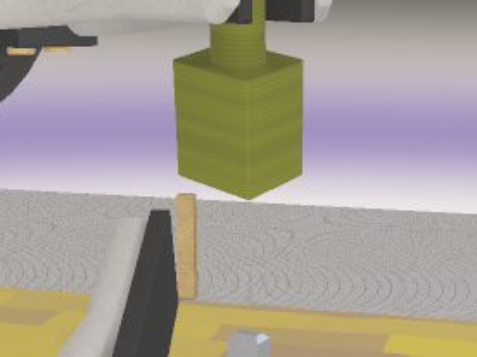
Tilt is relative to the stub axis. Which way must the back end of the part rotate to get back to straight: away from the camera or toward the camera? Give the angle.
Away from the camera, 13.7°
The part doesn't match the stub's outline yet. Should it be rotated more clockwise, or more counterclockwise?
It should be rotated more counterclockwise.
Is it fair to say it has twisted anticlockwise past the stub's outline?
No
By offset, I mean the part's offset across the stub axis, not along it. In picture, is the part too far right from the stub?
No
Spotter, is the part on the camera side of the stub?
No
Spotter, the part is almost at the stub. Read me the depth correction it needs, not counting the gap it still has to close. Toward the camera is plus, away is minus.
+2 mm
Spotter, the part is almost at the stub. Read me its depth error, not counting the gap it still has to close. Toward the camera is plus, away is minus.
-2 mm
